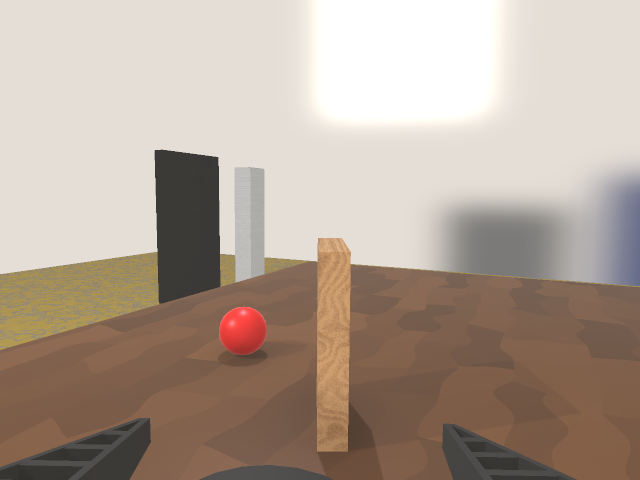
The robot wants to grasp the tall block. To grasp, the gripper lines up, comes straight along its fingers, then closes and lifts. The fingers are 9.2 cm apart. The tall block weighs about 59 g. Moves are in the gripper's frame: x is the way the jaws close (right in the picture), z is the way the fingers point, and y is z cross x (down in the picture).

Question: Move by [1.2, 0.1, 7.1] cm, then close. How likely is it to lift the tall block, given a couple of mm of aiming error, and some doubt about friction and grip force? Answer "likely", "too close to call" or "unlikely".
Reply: too close to call
